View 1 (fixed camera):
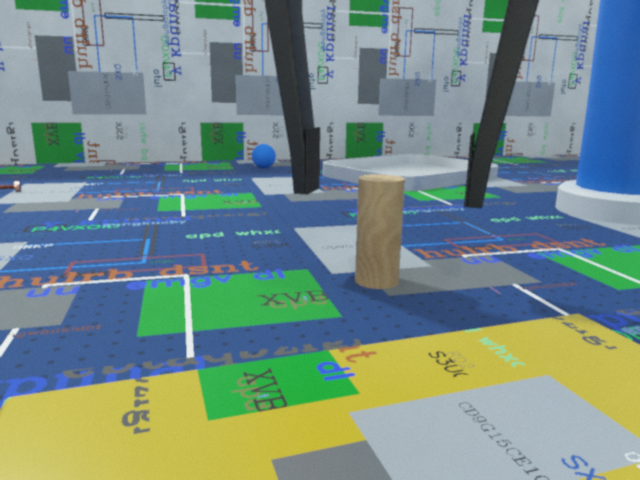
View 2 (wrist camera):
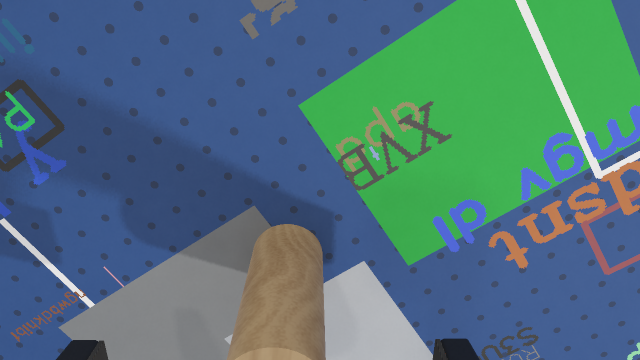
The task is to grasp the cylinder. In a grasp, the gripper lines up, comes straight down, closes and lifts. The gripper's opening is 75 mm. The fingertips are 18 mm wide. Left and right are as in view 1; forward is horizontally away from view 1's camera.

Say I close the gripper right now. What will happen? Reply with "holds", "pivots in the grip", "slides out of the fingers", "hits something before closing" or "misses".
holds
